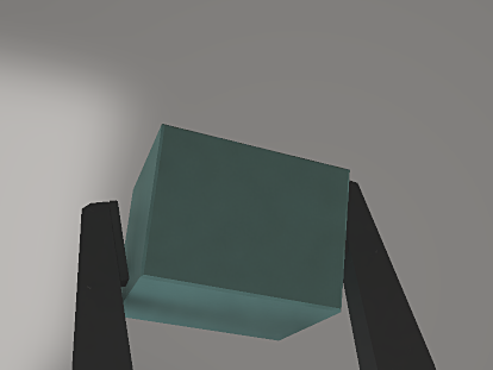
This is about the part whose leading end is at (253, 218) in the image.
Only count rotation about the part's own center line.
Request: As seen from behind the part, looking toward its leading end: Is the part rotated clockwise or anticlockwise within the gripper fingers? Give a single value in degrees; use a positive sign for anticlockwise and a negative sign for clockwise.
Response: 16
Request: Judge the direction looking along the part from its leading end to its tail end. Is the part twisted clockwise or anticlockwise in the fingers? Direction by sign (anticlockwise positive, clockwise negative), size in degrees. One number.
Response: -16
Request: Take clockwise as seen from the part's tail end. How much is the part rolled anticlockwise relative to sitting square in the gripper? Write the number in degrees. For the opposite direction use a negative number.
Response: 16
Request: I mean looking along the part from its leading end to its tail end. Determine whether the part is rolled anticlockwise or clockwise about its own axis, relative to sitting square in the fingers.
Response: clockwise
